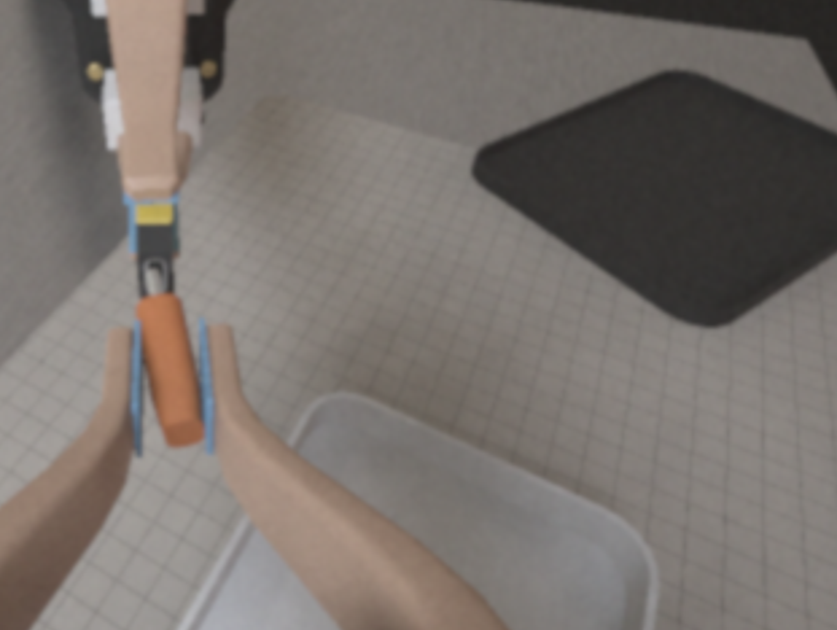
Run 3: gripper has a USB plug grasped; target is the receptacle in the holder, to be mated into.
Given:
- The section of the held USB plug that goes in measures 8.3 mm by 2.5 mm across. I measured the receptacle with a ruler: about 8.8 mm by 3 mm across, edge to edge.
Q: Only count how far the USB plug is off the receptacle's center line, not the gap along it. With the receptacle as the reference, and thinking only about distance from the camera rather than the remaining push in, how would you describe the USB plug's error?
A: Closer to the camera than the target

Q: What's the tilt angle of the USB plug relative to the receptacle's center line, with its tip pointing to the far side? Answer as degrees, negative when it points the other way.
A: -6

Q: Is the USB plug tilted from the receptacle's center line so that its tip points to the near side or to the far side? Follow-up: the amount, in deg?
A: Near side, 6°

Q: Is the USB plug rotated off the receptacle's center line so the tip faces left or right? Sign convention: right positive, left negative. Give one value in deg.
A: -8
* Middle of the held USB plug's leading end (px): x=154, y=281
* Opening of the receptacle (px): x=155, y=276
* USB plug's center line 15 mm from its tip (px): x=168, y=352

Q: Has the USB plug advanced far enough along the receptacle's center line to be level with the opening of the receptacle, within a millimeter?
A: No
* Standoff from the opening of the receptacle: 4 mm
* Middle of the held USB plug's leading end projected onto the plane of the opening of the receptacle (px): x=153, y=264
